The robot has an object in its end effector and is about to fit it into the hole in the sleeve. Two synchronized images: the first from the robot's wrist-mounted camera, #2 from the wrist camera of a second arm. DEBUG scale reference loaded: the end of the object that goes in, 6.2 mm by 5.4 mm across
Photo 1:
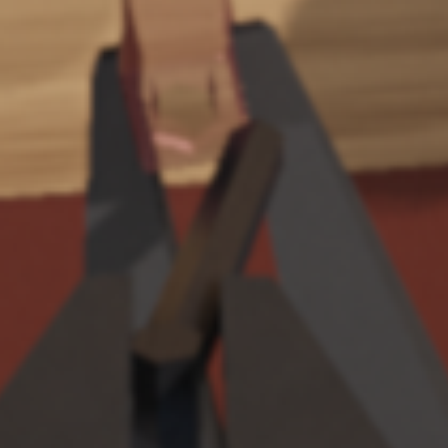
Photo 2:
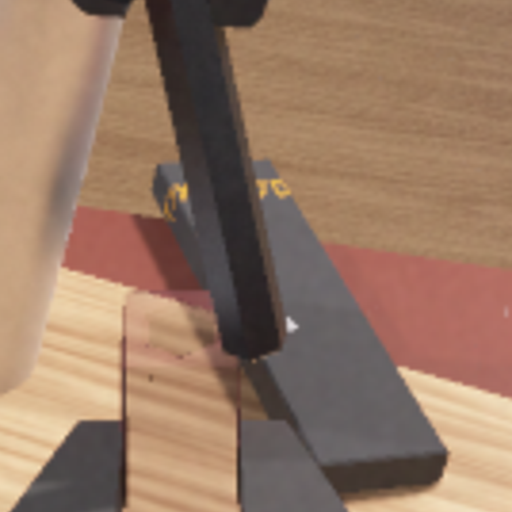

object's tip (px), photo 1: (258, 144)
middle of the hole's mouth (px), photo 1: (183, 116)
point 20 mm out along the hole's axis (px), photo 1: (185, 227)
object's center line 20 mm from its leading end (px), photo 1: (220, 240)
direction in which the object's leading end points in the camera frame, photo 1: [0.20, -0.31, 0.93]
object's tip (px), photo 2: (256, 344)
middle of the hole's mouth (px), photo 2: (181, 328)
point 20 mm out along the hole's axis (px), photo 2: (180, 143)
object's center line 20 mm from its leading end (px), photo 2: (213, 146)
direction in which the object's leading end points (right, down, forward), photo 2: [0.19, 0.91, 0.36]
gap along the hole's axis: 1.2 mm
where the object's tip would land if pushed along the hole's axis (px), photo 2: (256, 355)
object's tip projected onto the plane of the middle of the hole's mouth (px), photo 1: (257, 138)
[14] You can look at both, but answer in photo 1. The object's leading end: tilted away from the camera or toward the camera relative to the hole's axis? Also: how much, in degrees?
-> away, 5°
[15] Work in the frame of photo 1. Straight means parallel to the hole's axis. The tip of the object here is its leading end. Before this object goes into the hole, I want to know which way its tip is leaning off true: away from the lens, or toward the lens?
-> Away from the lens
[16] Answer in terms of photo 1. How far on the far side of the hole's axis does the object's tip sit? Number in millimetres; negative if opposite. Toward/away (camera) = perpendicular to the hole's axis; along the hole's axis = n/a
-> 2.9
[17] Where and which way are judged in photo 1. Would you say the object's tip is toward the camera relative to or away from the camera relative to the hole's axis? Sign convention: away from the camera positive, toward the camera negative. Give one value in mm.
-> 2.9
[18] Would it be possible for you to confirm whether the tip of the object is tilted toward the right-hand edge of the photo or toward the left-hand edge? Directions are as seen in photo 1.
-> It is tilted toward the right-hand edge.
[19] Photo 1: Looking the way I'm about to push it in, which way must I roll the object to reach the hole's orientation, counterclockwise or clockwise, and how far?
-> Counterclockwise, 10°.
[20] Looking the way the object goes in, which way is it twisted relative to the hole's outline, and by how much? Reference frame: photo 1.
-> Clockwise, 10°
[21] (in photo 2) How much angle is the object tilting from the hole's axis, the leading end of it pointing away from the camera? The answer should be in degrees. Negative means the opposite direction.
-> -7
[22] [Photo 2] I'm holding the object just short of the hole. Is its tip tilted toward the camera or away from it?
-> Toward the camera.
